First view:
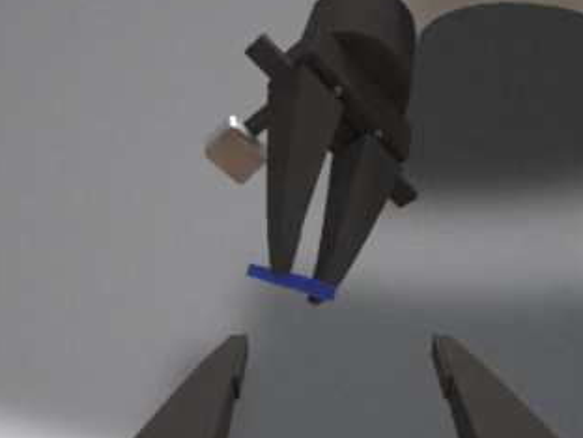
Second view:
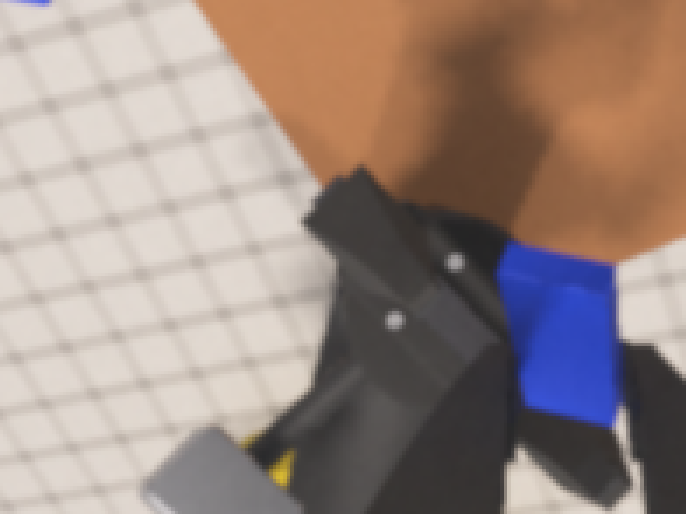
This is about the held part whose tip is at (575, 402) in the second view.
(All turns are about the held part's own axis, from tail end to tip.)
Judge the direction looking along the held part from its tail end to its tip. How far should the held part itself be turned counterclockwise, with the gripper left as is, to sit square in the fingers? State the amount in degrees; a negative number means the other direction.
+16.8

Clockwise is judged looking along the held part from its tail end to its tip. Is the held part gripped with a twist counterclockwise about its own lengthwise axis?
No

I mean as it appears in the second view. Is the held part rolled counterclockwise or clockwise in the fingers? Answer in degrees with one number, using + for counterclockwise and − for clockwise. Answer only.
-16.8

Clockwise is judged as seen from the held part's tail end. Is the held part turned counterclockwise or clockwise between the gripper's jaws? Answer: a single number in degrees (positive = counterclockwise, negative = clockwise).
-16.8
